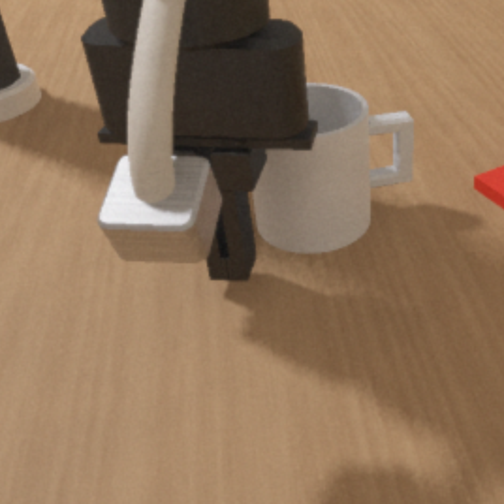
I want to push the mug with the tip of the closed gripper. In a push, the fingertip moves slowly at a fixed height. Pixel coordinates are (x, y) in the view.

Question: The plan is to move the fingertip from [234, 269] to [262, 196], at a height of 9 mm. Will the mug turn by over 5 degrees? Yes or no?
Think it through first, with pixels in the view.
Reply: In the view, it goes mostly up.
The center of mass is at [321, 173]. Projected to the push's height, it's at [323, 205].
The push's line passes left of the center of mass.
Pushing up, left of the center of mass, turns it clockwise.
Answer: Yes
